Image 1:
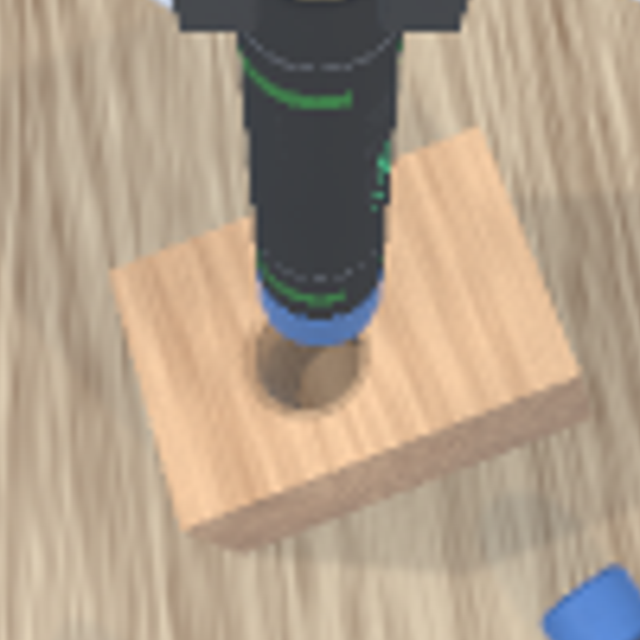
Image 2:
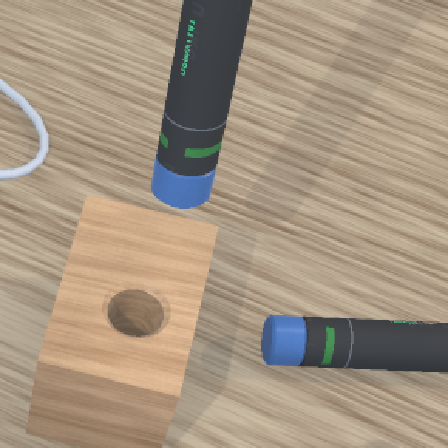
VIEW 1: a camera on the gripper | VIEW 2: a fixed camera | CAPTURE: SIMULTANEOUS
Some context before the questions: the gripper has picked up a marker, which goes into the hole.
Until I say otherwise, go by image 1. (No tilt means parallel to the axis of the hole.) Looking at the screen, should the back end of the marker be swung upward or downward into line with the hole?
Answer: downward

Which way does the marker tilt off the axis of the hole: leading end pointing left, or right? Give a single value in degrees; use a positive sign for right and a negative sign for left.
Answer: -10
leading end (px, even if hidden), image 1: (320, 288)
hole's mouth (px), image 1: (305, 352)
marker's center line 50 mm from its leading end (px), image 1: (320, 132)
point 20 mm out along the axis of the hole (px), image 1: (280, 326)
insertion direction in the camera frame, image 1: [0.18, 0.43, 0.88]
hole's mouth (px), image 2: (136, 309)
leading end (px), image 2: (180, 191)
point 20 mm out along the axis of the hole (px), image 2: (146, 269)
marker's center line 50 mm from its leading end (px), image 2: (211, 30)
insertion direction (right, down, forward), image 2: [-0.05, 0.49, 0.87]
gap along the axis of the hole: 44.5 mm
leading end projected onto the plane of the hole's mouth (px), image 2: (154, 286)
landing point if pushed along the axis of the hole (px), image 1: (371, 350)

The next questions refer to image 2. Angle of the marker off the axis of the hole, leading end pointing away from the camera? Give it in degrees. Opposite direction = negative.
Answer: -12

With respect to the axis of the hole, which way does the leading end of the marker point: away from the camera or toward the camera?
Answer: toward

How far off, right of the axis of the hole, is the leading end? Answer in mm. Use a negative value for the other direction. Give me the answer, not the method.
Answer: +3.5

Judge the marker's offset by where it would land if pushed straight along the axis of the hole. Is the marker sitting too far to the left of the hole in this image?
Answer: No
